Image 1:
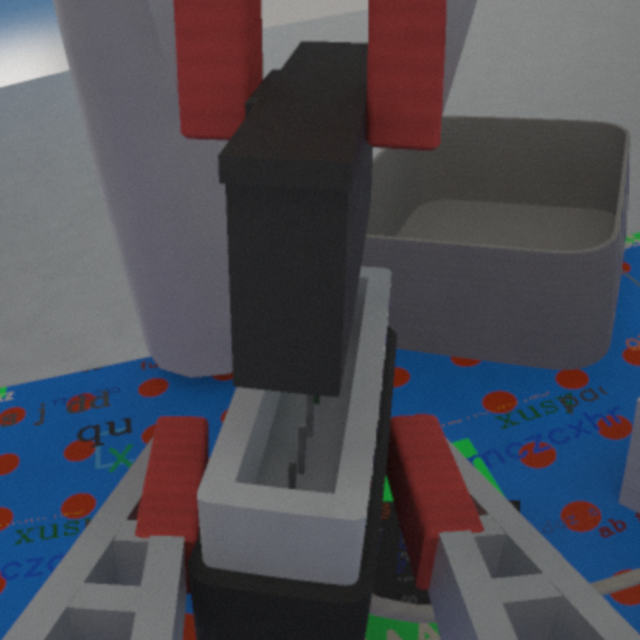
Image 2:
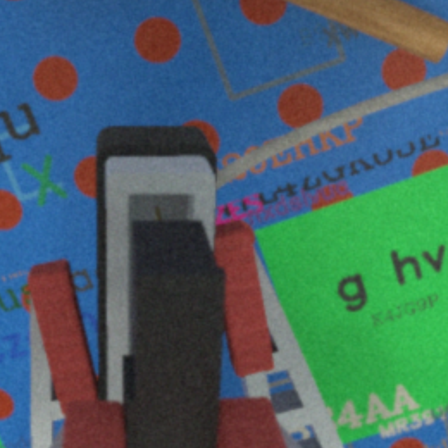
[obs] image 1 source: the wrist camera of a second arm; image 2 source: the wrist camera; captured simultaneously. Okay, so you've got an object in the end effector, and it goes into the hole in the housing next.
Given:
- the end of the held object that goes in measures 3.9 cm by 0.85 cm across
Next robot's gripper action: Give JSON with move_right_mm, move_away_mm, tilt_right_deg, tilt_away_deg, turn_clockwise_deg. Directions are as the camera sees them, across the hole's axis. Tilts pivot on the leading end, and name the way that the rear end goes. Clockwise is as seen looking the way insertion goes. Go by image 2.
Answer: {"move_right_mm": 0.0, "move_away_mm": 0.0, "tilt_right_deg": 0, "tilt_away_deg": 0, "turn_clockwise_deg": 0}
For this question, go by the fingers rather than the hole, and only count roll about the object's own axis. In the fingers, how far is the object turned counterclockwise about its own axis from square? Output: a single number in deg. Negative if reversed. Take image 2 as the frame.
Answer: 0.0
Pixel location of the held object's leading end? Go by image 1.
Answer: [317, 277]
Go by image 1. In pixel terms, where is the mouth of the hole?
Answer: [315, 361]
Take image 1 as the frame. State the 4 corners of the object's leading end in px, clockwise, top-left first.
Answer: [302, 200], [370, 204], [339, 399], [233, 389]
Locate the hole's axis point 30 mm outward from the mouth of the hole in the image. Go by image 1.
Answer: [319, 86]
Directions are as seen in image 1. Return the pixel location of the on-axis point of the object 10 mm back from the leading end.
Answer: [318, 185]
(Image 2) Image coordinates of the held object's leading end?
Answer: [164, 361]
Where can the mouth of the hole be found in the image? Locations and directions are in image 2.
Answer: [159, 326]
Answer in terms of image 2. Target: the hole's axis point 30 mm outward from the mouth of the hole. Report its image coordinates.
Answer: [176, 444]
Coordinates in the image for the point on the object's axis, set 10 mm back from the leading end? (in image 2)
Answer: [169, 399]
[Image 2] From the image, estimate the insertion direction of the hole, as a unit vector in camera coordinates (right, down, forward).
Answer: [-0.01, -0.27, 0.96]
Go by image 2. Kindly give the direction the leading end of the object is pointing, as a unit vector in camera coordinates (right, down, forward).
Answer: [-0.01, -0.27, 0.96]
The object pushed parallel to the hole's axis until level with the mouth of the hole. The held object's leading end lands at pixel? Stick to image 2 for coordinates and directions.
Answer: [159, 326]
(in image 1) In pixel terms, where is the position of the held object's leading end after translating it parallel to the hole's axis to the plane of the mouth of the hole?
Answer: [315, 361]
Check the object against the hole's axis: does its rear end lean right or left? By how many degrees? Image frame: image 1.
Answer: 0.0 degrees
